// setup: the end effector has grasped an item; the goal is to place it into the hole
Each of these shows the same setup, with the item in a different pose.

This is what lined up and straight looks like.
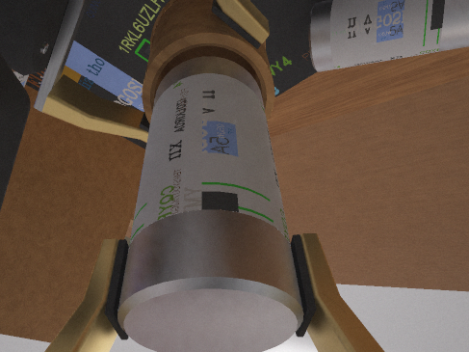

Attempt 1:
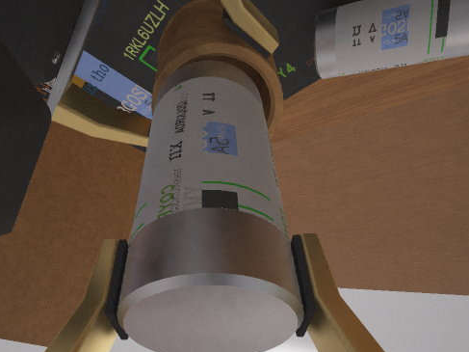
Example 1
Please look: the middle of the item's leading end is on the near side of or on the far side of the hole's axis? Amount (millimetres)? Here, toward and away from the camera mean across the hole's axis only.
near side, 1 mm

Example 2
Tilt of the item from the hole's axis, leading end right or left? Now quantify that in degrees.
0°

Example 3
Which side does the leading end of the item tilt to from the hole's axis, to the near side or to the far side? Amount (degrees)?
far side, 1°

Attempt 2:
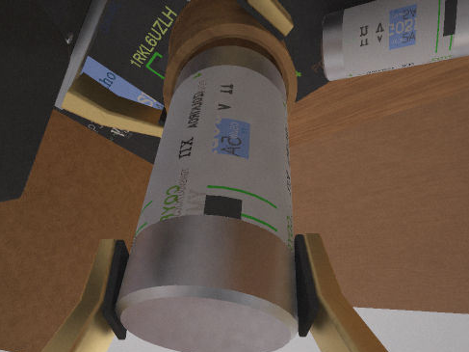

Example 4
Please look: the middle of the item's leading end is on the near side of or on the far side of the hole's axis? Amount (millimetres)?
near side, 3 mm

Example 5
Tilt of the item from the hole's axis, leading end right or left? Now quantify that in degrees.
right, 7°

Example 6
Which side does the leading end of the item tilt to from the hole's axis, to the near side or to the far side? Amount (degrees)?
near side, 6°

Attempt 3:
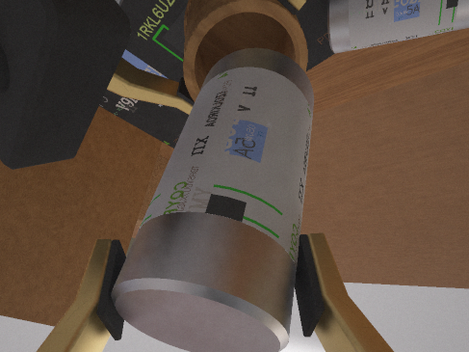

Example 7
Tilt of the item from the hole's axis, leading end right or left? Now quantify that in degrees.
right, 14°

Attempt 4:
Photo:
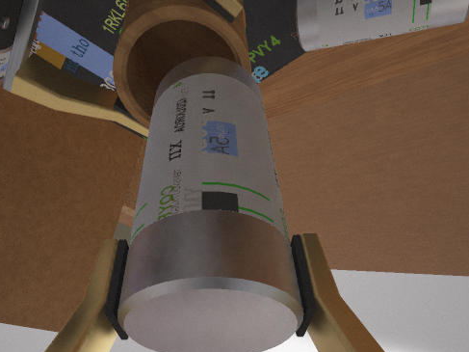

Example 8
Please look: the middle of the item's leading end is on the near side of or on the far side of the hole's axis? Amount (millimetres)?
far side, 9 mm

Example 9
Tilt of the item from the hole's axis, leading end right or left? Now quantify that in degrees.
right, 1°

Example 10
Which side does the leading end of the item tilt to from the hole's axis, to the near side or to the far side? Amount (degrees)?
far side, 2°

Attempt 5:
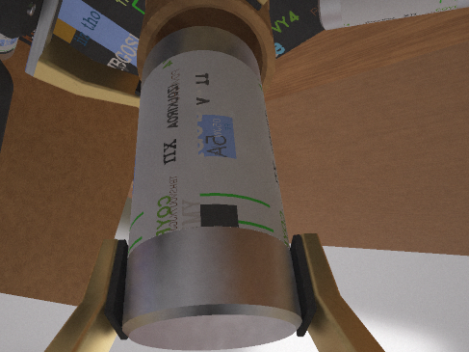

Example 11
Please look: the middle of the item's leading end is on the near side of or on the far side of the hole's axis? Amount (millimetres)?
near side, 2 mm

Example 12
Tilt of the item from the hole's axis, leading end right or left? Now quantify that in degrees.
left, 3°

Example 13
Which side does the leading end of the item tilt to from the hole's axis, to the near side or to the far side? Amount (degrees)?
near side, 3°

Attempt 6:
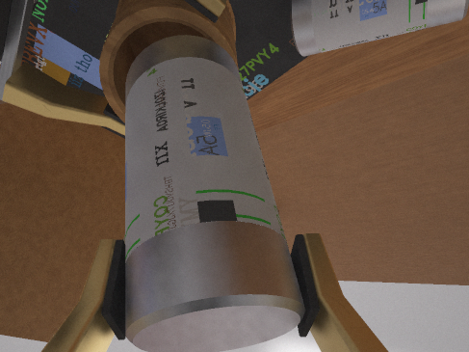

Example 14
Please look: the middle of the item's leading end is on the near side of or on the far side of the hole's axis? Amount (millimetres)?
near side, 2 mm

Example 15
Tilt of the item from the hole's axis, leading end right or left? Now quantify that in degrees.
left, 8°

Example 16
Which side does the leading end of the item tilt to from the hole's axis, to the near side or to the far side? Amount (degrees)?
near side, 6°
